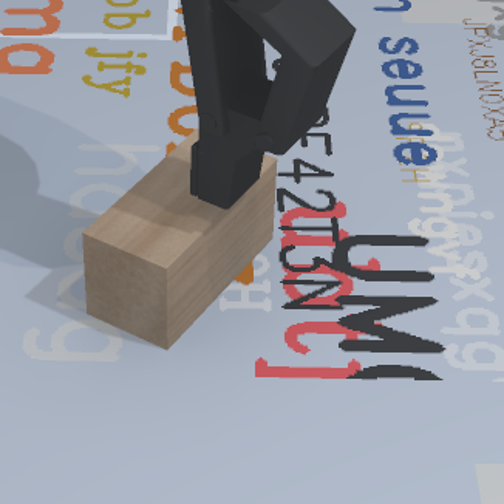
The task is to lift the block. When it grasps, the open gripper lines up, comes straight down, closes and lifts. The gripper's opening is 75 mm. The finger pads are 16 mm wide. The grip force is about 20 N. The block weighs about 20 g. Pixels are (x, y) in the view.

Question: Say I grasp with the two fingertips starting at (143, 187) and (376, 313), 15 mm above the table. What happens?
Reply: It's held firmly, and lifts cleanly.
